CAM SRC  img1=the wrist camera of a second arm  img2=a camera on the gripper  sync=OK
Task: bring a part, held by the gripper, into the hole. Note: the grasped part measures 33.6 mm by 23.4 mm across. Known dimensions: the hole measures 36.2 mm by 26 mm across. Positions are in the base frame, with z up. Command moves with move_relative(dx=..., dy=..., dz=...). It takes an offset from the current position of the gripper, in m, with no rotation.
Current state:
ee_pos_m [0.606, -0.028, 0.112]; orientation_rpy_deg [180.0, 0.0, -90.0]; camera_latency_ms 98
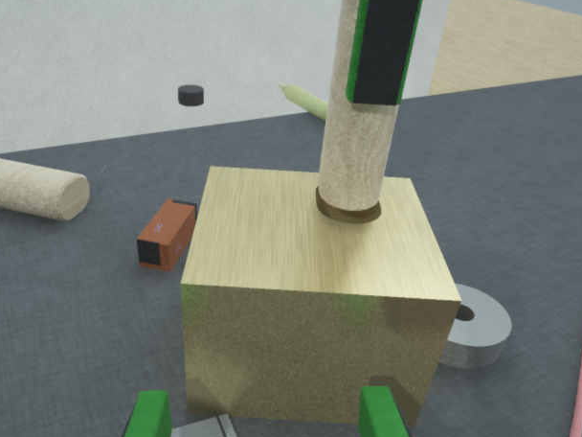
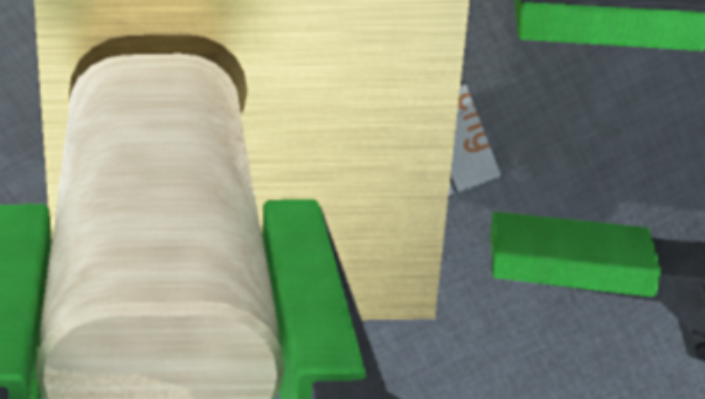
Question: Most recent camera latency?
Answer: 98 ms
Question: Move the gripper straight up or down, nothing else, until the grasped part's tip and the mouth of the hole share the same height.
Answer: move_relative(dx=0.000, dy=0.000, dz=-0.004)
